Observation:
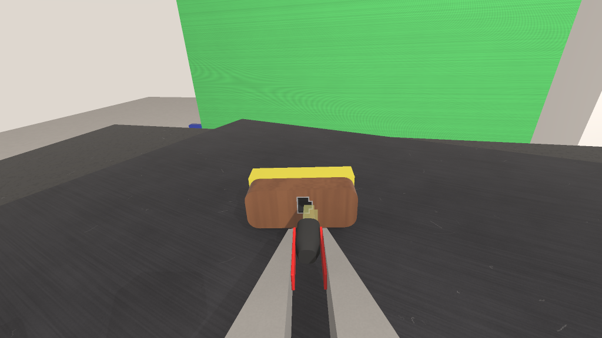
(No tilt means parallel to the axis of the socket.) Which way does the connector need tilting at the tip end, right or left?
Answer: Left

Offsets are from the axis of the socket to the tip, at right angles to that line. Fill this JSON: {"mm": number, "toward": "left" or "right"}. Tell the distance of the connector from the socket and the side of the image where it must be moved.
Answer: {"mm": 4, "toward": "left"}

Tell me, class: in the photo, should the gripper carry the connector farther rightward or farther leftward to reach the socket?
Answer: It should carry it farther leftward.

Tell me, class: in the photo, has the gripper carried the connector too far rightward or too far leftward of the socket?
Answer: It has carried it too far rightward.
